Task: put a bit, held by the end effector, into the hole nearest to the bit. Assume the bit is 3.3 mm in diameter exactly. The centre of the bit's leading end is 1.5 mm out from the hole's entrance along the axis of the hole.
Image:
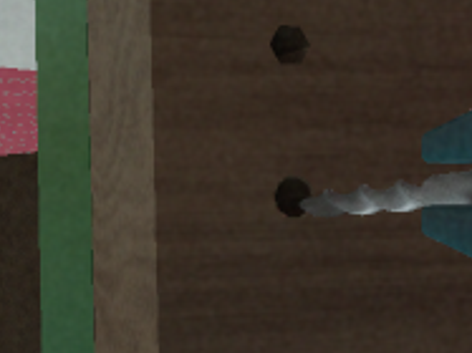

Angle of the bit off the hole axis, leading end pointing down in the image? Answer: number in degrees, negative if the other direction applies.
0
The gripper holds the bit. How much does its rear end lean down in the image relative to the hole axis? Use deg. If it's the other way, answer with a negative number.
0
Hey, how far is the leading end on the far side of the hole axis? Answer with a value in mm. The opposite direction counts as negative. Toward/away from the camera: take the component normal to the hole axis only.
1.4
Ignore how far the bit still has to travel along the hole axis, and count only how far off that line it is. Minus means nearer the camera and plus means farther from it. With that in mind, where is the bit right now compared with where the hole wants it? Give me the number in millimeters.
+1.4 mm
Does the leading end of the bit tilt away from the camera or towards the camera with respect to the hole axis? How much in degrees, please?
0°
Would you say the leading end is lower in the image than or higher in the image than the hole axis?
Lower
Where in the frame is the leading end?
[312, 204]
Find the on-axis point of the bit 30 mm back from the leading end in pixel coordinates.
[447, 191]
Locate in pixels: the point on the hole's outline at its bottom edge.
[296, 217]
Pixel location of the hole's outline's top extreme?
[292, 177]
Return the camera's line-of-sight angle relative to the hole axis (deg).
25°
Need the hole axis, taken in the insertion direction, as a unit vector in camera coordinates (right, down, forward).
[-0.36, 0.06, 0.93]
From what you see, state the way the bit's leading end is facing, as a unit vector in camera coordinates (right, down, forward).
[-0.36, 0.05, 0.93]
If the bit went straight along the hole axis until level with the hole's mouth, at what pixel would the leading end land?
[306, 204]
